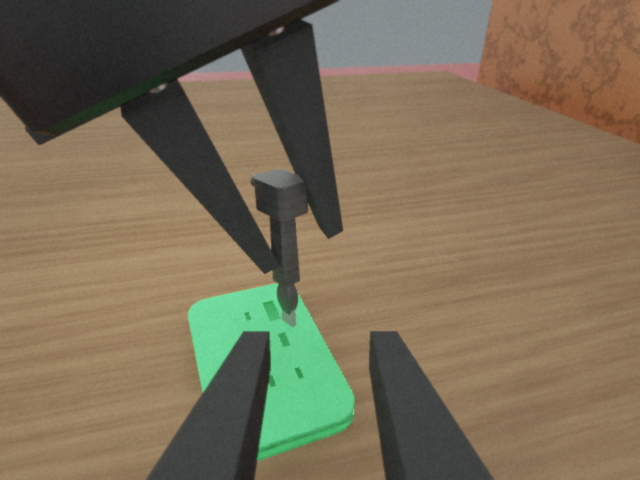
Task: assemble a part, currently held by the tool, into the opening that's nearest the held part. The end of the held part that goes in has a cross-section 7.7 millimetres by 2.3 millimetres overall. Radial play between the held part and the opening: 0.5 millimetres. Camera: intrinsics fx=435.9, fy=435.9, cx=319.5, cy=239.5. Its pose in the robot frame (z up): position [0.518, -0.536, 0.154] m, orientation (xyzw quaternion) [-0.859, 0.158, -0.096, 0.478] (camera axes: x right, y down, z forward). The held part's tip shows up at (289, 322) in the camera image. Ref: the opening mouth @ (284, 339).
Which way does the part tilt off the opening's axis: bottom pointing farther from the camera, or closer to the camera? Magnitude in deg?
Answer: closer, 4 degrees

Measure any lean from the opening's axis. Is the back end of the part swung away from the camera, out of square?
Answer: Yes

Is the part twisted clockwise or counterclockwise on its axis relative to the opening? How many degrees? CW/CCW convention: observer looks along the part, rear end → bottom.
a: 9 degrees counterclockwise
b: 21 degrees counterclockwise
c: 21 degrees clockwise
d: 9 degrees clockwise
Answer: b

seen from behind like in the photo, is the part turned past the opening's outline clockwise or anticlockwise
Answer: anticlockwise

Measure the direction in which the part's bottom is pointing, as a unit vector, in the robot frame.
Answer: [0.00, -0.08, -1.00]

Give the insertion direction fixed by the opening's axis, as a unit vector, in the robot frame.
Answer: [0.00, 0.00, -1.00]

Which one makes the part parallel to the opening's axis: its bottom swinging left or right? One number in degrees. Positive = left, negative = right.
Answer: 1

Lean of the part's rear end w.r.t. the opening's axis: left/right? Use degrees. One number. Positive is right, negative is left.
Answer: -1

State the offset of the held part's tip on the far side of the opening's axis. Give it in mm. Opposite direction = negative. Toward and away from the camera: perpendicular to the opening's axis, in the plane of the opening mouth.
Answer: 0.5

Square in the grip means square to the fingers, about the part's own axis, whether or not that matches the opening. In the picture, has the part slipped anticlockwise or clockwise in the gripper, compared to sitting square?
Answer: anticlockwise

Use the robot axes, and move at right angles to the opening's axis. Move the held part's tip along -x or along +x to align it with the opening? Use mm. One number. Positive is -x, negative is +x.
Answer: 2.5

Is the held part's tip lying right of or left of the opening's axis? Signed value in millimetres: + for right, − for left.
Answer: 2.5

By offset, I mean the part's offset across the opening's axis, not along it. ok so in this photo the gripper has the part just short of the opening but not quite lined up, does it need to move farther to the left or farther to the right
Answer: farther to the left
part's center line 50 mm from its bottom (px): (282, 223)
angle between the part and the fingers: 23 degrees
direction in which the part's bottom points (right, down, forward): [0.02, 0.89, 0.46]
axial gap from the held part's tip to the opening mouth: 9.5 mm
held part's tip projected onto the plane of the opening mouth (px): (289, 338)
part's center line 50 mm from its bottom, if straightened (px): (286, 228)
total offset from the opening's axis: 2.5 mm
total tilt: 5 degrees
